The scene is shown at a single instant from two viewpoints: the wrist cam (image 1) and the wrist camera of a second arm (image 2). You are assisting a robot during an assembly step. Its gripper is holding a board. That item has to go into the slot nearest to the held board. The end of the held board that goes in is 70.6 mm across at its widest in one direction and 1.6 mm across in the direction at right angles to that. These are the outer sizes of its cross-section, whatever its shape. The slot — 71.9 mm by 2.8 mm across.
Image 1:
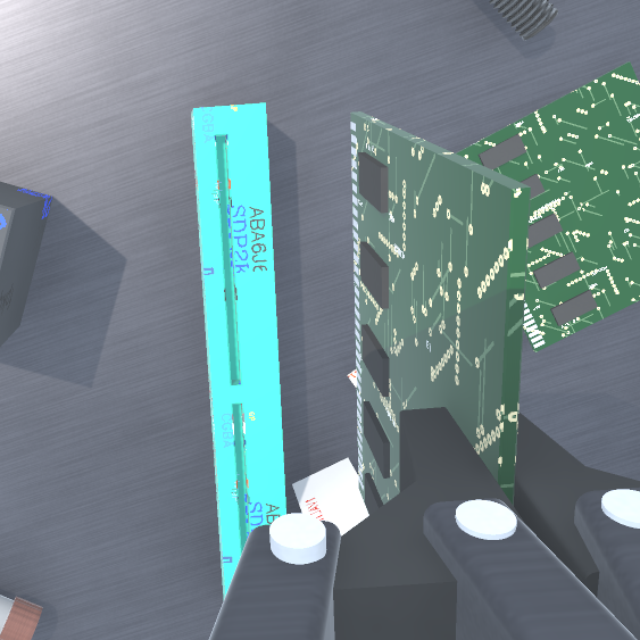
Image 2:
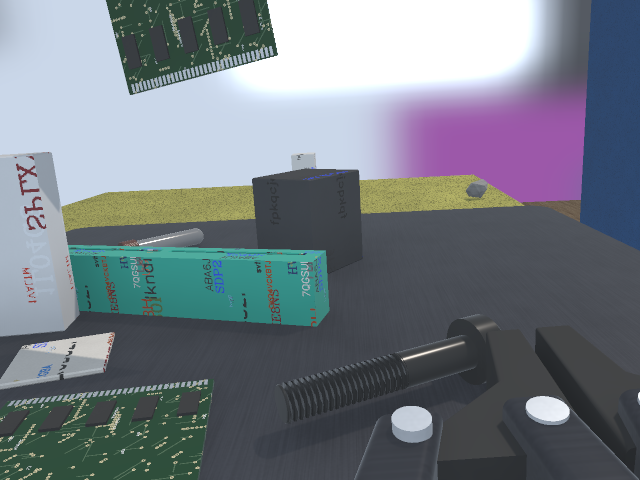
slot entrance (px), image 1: (228, 264)
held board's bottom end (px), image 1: (359, 315)
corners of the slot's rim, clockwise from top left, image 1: (216, 136), (226, 136), (241, 384), (231, 384)
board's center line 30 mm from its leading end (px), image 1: (407, 393)
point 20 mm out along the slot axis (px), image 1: (234, 275)
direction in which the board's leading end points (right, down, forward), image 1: [0.02, -0.32, 0.95]
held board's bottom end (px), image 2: (200, 76)
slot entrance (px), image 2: (235, 252)
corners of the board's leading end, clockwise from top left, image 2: (132, 94), (273, 56), (275, 56), (134, 94)
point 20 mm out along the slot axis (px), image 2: (231, 211)
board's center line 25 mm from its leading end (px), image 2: (186, 14)
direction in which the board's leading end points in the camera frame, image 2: [0.20, 0.97, 0.16]
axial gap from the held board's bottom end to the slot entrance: 8.11 cm
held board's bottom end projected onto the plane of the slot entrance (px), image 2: (220, 262)
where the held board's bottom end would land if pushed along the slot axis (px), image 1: (290, 255)
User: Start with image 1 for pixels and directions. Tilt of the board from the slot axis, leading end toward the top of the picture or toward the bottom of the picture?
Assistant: up
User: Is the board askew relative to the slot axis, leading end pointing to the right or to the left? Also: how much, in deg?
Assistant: right, 1°
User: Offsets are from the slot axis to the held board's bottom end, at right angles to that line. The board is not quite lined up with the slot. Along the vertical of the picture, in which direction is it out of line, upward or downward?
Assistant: Upward
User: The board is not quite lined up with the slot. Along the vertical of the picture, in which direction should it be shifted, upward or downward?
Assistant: Downward
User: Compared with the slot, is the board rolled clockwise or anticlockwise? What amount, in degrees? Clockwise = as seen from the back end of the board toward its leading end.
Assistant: anticlockwise, 1°
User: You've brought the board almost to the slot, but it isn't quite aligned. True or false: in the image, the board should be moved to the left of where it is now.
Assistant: True
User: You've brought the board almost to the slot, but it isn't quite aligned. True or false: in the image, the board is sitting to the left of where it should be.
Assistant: False
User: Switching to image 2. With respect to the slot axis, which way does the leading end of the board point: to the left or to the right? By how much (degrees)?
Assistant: right, 7°
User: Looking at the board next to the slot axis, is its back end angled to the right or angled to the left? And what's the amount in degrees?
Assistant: left, 7°
